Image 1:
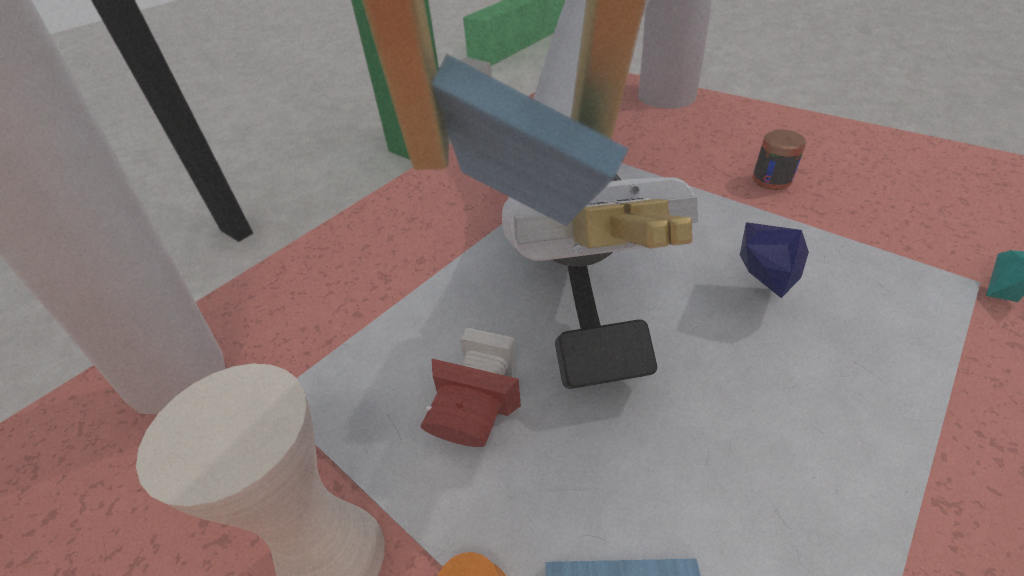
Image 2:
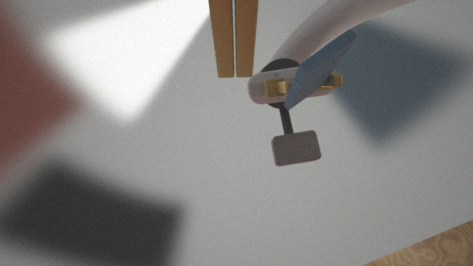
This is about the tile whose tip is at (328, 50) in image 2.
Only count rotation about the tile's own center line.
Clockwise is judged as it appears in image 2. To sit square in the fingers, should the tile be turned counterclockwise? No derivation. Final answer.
No
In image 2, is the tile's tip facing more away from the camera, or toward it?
Toward
